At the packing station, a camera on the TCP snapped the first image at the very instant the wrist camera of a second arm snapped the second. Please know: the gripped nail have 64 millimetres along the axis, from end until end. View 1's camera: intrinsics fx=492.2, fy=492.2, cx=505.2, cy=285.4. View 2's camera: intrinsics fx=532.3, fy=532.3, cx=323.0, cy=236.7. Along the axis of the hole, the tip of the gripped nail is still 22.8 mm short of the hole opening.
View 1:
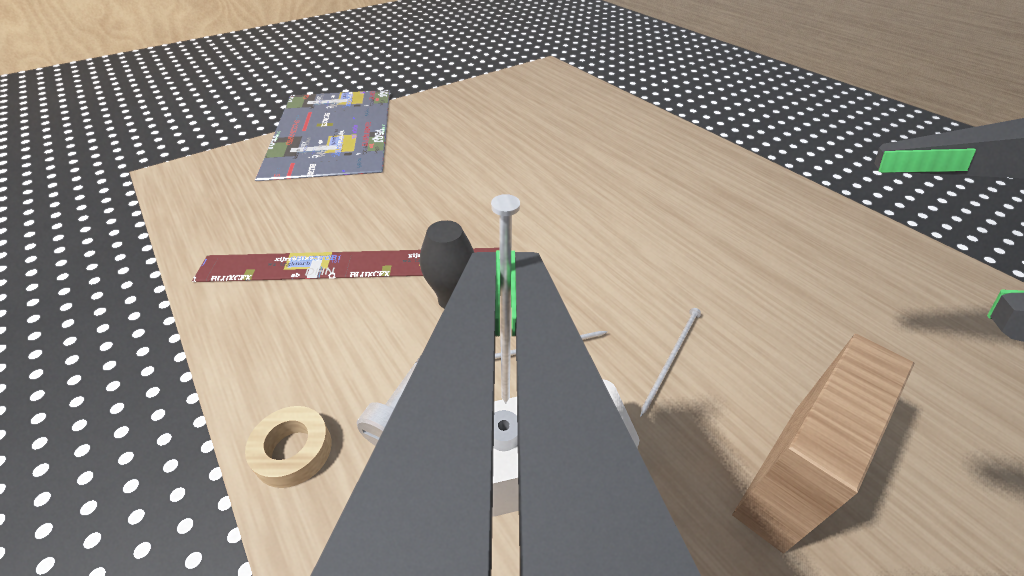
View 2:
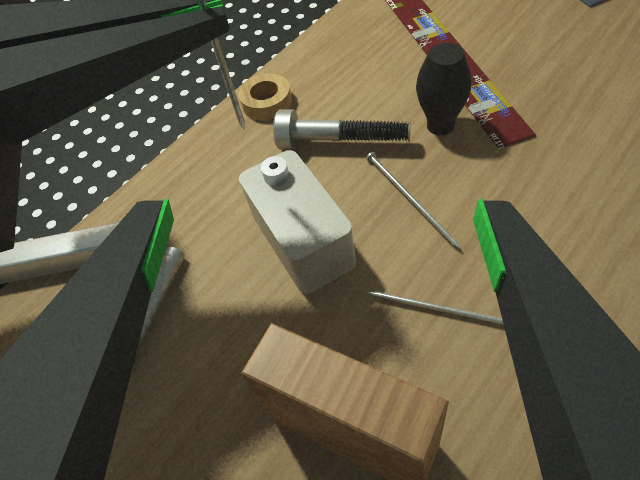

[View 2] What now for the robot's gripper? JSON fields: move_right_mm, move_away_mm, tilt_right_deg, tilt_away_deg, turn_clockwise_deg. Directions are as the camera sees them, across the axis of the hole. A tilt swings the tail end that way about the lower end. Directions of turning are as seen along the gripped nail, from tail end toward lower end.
{"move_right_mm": 6.5, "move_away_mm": 0.6, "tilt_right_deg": 0, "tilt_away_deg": 0, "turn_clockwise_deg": 0}
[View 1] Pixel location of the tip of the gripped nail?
[505, 403]
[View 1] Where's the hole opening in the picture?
[503, 425]
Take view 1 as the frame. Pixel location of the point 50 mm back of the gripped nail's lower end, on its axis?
[505, 262]
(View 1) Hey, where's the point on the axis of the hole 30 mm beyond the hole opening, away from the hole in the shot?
[503, 367]
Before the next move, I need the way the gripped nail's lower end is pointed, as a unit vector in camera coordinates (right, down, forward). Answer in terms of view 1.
[0.00, 0.71, 0.70]
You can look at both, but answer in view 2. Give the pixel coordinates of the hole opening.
[273, 165]
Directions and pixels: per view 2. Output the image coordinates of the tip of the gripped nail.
[244, 129]
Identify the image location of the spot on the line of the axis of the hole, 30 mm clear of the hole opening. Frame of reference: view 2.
[256, 108]
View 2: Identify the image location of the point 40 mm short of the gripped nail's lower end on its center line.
[211, 32]
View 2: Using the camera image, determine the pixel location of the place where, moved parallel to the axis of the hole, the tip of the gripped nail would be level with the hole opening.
[258, 171]
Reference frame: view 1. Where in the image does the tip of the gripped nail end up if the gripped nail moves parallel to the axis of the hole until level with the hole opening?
[505, 445]
